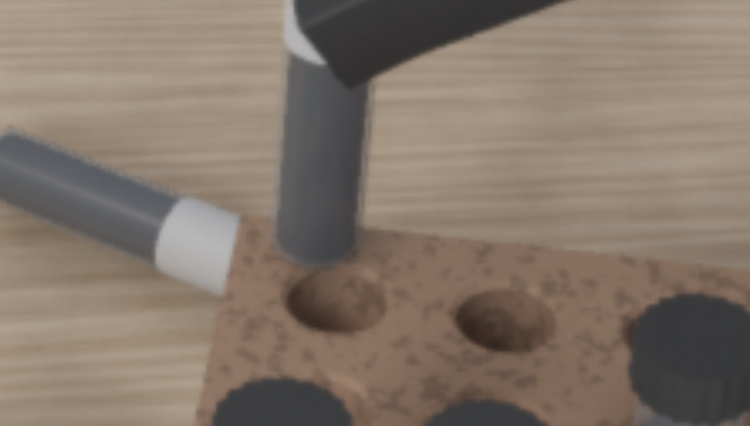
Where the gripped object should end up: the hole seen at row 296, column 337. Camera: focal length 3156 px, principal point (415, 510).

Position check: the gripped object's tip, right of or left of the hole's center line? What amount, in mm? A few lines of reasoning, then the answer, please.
Tip at (314, 243), hole at (337, 296)
Gap along the axis ≈ 0.4 mm
Pushed straight in, it lands at (314, 244)
Its miss has a component of 25.7 px left
Scale that way ≈ 4.93 px/mm
Offset = 25.7 / 4.93 = 5.2 mm
So: 5.2 mm left

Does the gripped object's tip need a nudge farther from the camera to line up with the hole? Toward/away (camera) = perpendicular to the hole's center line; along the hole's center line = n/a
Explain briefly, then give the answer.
Tip at (314, 243), hole at (337, 296)
Gap along the axis ≈ 0.4 mm
Pushed straight in, it lands at (314, 244)
Its miss has a component of 50.6 px farther from the camera
Scale that way ≈ 3.12 px/mm
Offset = 50.6 / 3.12 = 16.2 mm
So: No
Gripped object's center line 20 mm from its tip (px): (321, 164)
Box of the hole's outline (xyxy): [287, 265, 387, 329]
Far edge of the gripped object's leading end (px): (316, 217)
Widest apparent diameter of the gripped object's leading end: 83 px
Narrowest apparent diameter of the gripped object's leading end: 51 px
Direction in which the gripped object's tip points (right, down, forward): [-0.09, 0.73, 0.68]
